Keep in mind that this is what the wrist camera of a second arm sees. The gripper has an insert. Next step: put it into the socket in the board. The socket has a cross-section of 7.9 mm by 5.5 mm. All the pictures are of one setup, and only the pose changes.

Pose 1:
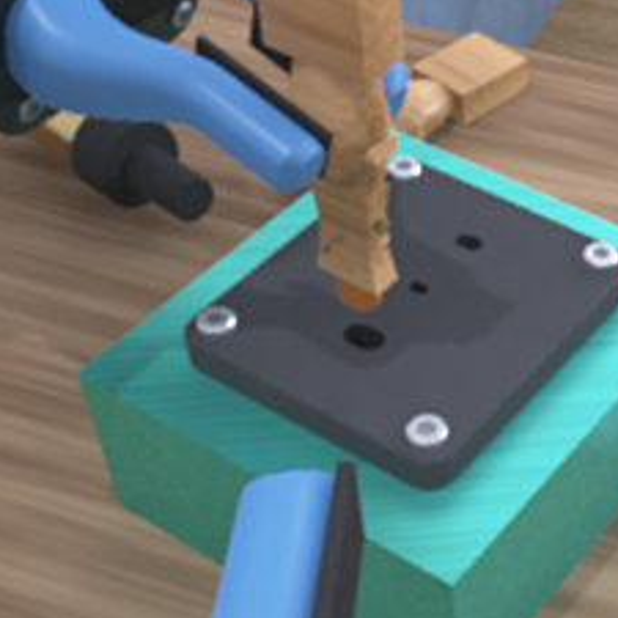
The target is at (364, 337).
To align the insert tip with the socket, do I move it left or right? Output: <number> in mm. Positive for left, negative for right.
0

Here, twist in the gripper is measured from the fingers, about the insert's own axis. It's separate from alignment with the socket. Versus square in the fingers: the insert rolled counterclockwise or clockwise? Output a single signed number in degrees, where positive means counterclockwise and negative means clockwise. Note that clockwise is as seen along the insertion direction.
0.0

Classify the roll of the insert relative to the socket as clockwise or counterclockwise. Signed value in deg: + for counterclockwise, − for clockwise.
0.0

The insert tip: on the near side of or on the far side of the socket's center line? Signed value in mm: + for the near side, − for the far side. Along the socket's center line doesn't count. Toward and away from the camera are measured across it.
0

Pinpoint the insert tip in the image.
(360, 299)

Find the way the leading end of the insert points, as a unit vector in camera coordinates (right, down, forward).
[-0.03, 0.67, 0.74]

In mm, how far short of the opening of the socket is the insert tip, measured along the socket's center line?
9 mm

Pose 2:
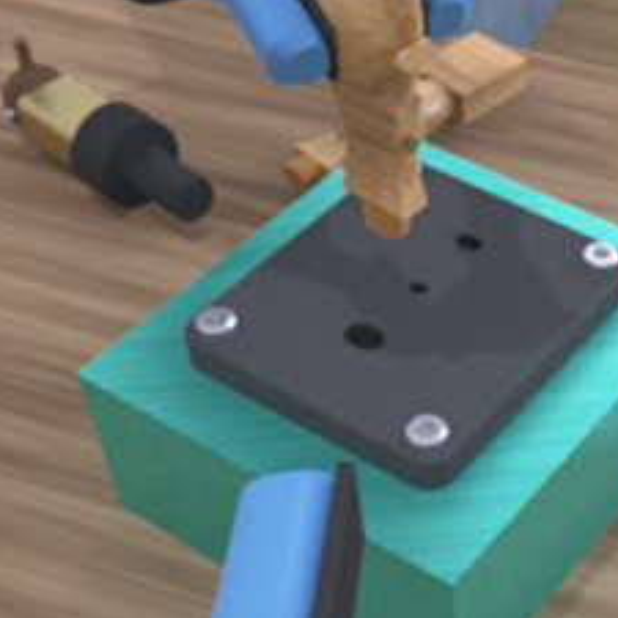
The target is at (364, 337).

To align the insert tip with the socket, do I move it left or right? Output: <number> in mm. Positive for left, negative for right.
5

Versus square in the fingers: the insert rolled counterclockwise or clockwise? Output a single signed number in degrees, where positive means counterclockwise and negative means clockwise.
23.0

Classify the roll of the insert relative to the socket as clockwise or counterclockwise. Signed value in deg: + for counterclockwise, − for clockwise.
-4.0

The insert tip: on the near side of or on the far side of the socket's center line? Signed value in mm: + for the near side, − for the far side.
5

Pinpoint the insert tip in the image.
(387, 225)

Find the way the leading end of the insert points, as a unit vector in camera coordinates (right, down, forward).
[-0.03, 0.67, 0.74]

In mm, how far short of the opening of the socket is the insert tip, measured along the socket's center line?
28 mm

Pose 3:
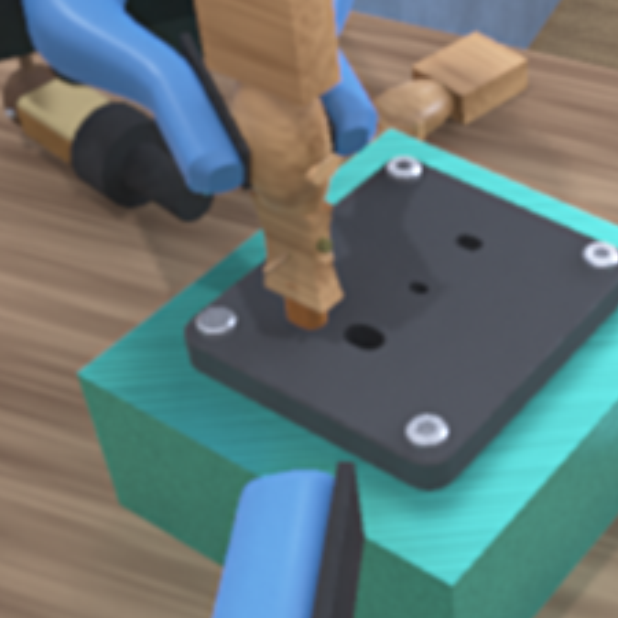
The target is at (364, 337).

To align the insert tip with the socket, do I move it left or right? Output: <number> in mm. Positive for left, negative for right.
-9

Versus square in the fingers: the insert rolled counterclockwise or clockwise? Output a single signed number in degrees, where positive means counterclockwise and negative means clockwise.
27.1

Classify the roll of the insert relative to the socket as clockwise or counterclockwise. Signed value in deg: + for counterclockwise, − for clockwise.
0.4

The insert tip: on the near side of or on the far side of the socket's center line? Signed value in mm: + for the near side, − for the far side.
-4

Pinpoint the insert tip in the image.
(307, 317)

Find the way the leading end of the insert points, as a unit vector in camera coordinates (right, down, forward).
[-0.03, 0.70, 0.72]

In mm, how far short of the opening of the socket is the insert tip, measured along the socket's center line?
2 mm

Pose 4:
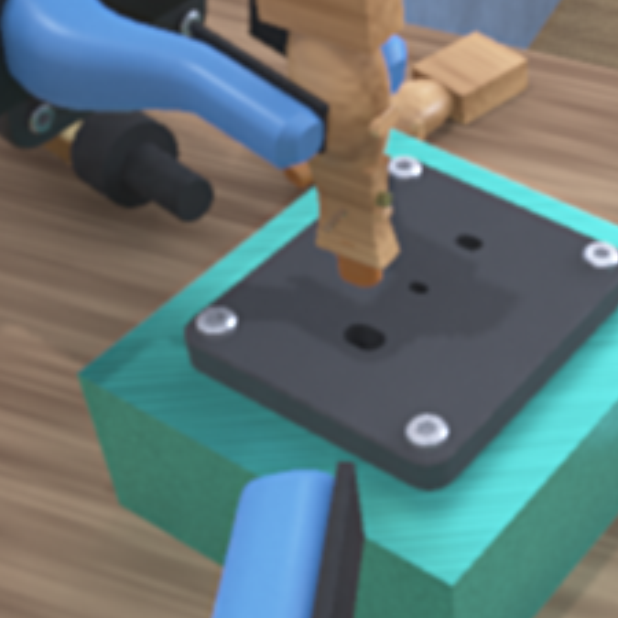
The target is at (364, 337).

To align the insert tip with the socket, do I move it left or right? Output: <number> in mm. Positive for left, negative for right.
0

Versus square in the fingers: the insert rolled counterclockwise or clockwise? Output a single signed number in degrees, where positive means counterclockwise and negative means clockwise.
5.9

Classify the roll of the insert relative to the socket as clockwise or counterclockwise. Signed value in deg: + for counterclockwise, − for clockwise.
5.9

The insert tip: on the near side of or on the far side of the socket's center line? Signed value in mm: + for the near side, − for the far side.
-1

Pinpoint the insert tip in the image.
(360, 275)

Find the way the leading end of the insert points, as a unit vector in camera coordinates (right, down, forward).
[-0.02, 0.66, 0.75]

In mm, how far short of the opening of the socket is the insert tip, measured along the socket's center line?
13 mm

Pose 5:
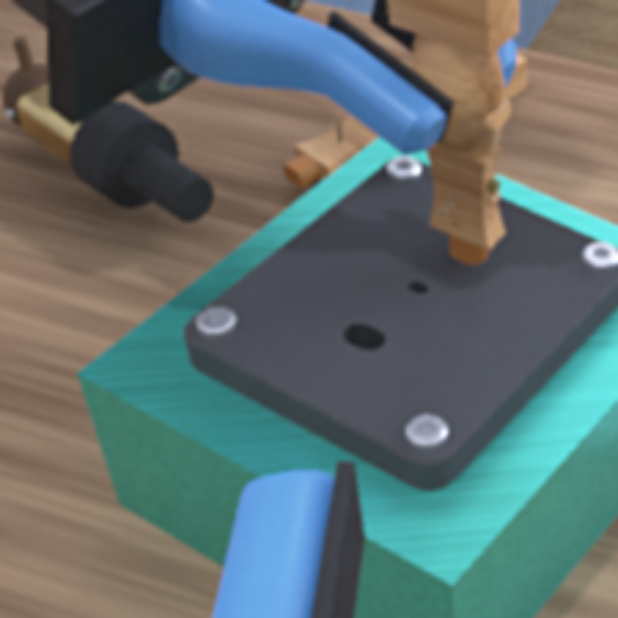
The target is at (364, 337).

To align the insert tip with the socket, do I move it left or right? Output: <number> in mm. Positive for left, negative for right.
19

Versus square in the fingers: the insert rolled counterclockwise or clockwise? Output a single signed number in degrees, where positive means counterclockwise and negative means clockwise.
3.4

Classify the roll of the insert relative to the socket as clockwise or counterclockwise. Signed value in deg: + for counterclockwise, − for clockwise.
2.8

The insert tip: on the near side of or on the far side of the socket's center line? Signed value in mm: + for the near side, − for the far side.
-20

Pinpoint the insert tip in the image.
(468, 254)

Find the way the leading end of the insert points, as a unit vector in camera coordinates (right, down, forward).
[0.00, 0.65, 0.76]

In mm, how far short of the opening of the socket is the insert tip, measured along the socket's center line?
1 mm

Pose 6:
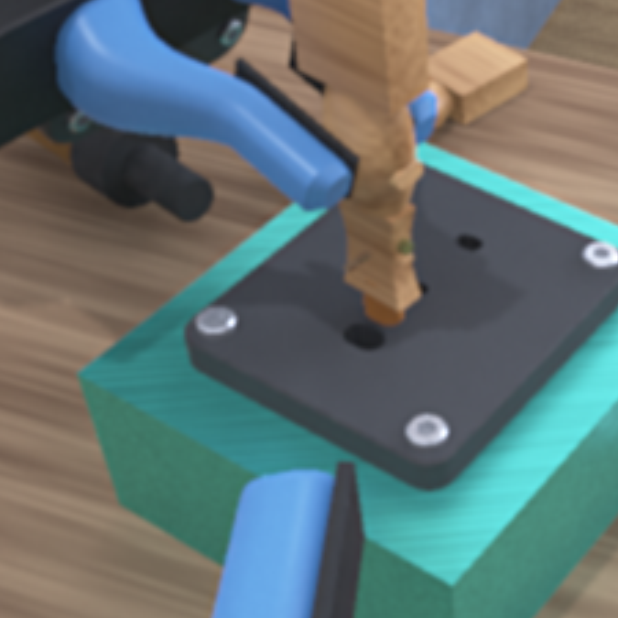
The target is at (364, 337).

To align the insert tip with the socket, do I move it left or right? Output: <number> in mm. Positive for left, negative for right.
4

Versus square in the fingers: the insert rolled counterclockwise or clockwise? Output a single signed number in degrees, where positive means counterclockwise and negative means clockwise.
0.0

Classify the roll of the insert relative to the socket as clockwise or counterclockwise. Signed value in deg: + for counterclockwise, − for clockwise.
-4.1

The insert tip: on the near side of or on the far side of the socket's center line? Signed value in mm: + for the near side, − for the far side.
-4

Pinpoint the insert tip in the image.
(384, 313)

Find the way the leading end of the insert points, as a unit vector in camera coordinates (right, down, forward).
[-0.03, 0.67, 0.74]

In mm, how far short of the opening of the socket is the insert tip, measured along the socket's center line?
1 mm

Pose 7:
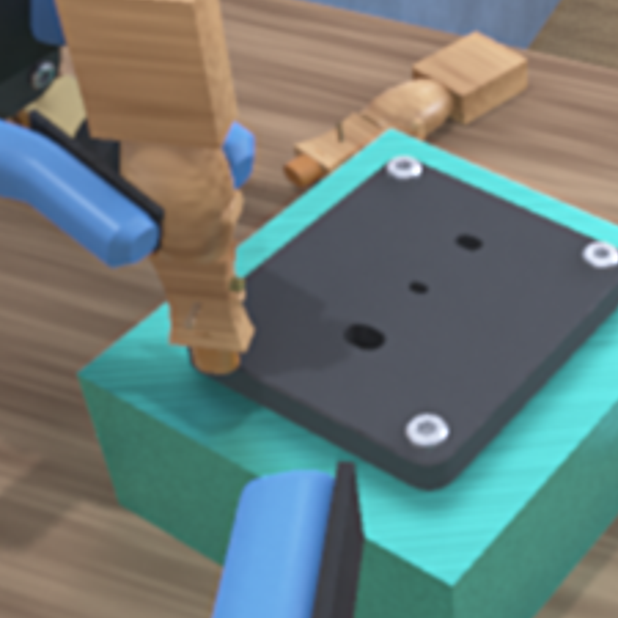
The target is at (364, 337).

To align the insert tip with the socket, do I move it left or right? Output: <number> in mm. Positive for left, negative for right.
-25

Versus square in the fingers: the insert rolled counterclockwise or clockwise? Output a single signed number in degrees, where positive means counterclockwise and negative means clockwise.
25.9

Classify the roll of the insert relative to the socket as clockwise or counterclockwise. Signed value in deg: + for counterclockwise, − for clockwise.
25.9

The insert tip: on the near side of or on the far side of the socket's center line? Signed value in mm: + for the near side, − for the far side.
3

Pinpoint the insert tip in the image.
(217, 362)

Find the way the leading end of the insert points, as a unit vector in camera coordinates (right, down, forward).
[-0.03, 0.67, 0.74]

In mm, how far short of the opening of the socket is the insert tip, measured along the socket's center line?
1 mm

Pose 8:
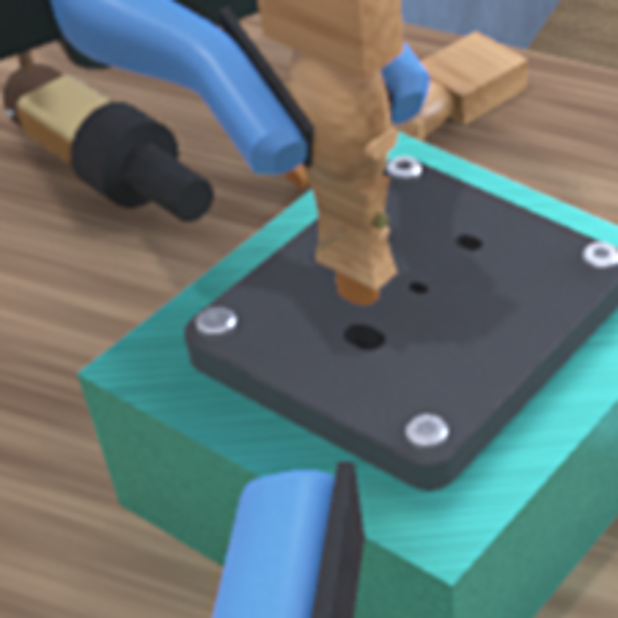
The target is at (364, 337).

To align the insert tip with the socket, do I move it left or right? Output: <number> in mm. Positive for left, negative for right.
0

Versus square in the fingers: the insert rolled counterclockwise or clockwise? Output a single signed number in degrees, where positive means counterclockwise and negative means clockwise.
20.4

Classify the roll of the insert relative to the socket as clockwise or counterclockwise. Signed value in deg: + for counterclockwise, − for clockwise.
0.0

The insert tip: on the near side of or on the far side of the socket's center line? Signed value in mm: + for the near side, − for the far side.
0

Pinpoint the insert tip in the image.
(358, 293)

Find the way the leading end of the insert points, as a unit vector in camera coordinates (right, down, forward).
[-0.03, 0.67, 0.74]

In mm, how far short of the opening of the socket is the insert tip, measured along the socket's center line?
10 mm
